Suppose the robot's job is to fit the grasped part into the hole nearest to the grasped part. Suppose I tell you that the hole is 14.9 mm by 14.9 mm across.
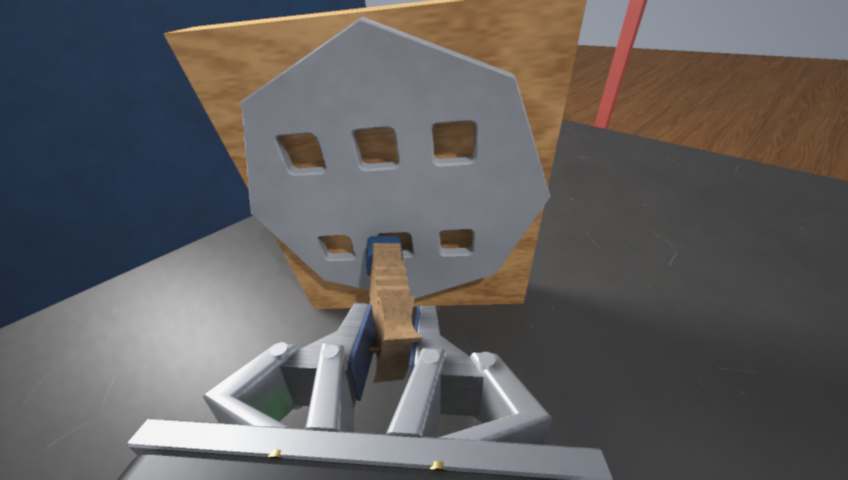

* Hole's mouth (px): (395, 246)
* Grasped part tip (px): (382, 246)
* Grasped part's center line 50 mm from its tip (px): (394, 357)
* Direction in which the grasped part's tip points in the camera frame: [-0.17, -0.73, 0.66]
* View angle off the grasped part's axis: 49 degrees
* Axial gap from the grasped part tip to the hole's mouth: 3.5 mm
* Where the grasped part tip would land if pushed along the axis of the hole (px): (383, 241)

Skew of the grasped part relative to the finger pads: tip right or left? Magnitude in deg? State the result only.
Left, 13 degrees

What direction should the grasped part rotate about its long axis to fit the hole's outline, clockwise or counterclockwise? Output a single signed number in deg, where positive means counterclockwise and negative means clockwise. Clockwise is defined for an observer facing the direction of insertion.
17

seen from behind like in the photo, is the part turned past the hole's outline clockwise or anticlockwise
clockwise

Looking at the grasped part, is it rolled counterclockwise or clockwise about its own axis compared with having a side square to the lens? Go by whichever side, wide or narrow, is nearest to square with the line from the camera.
Clockwise

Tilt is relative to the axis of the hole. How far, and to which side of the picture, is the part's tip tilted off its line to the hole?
13° to the left

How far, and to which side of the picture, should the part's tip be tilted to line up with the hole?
13° to the right

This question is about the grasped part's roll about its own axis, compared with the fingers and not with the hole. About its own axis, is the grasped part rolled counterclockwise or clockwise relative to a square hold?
Clockwise

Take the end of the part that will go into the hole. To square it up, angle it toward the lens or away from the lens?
Away from the lens

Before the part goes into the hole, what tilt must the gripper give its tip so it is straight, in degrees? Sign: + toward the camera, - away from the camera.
-4°

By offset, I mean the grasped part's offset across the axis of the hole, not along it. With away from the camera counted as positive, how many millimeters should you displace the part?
1.5 mm

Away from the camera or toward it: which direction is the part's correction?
Away from the camera.

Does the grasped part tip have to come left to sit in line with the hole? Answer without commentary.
No
